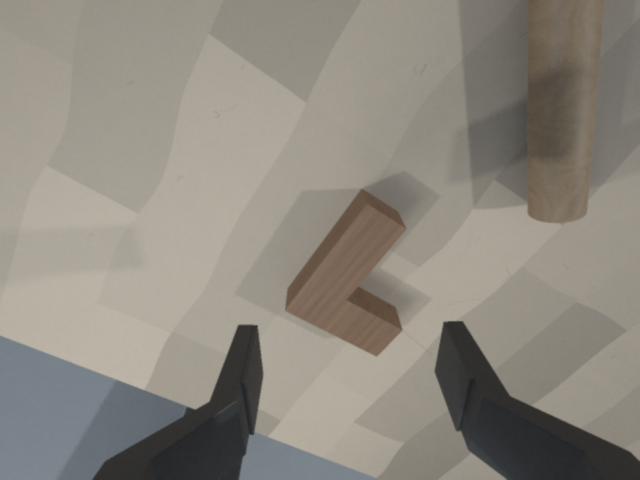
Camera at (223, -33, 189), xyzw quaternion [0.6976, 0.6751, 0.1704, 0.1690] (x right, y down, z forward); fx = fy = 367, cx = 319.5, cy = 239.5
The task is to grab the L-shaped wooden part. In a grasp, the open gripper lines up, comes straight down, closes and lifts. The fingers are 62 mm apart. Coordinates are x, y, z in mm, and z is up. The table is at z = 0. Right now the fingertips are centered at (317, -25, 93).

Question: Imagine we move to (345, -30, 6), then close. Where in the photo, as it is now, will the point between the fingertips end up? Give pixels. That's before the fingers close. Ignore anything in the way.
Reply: (329, 277)

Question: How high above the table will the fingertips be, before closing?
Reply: 6 mm

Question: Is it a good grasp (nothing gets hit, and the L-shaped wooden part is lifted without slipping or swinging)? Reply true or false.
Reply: true

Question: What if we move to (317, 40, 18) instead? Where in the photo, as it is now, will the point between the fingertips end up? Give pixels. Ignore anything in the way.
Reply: (460, 241)

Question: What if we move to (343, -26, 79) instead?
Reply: (342, 370)

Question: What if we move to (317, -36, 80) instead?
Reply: (317, 324)

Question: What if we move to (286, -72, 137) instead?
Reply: (138, 397)
